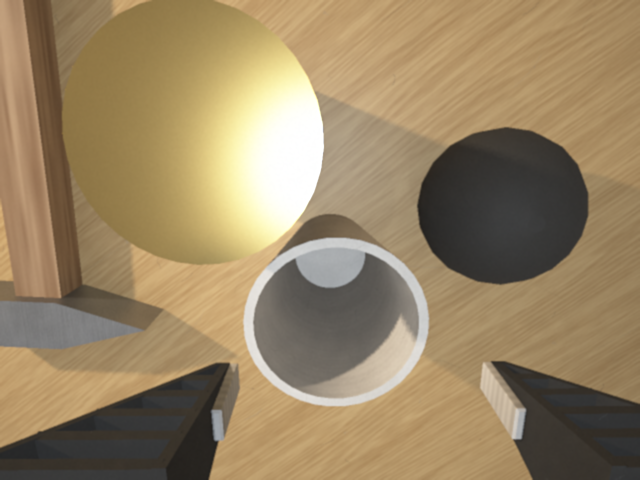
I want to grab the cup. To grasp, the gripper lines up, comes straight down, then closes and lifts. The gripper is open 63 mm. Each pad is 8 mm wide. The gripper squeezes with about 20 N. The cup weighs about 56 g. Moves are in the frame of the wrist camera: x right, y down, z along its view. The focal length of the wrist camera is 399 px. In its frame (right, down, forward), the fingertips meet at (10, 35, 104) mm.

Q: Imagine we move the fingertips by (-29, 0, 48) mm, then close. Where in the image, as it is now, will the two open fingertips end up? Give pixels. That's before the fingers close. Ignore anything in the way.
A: (187, 333) and (353, 332)

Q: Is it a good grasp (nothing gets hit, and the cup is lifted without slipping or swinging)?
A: Yes
